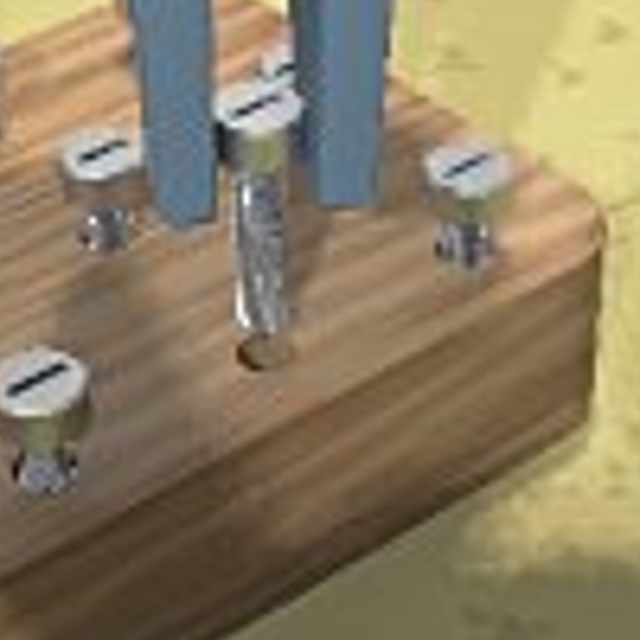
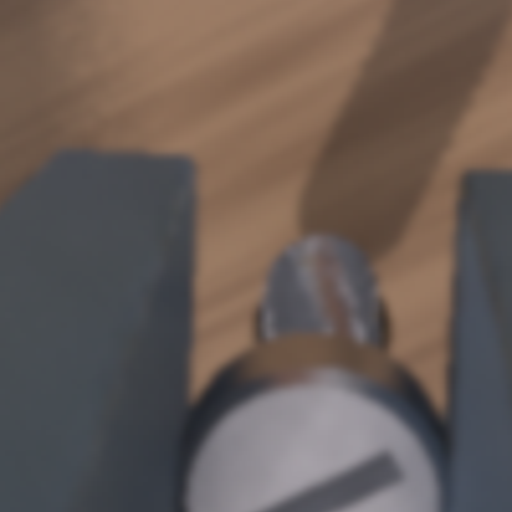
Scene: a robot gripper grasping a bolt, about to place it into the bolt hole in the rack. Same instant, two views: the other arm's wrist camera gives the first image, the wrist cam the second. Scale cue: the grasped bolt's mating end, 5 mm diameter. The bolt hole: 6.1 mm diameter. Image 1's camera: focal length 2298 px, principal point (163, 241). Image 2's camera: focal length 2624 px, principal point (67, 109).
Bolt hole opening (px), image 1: (267, 353)
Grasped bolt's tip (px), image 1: (262, 321)
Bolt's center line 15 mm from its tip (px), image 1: (259, 195)
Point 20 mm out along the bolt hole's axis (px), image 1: (263, 184)
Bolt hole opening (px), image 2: (322, 330)
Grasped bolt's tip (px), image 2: (322, 287)
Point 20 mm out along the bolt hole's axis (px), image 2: (315, 498)
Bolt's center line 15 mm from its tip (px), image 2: (317, 404)
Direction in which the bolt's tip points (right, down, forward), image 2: [0.11, -0.23, 0.97]
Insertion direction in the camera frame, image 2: [0.11, -0.23, 0.97]
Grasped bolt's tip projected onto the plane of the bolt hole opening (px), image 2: (322, 274)
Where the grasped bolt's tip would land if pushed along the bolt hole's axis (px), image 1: (262, 337)
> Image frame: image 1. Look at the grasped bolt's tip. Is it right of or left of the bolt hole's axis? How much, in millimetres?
0.4 mm left
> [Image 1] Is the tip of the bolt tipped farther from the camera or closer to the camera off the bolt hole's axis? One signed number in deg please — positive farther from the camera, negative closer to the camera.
0
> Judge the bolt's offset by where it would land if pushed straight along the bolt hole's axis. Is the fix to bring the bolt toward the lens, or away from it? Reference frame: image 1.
Toward the lens, 2.6 mm.
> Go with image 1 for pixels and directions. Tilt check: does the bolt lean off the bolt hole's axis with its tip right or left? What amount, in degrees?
0°
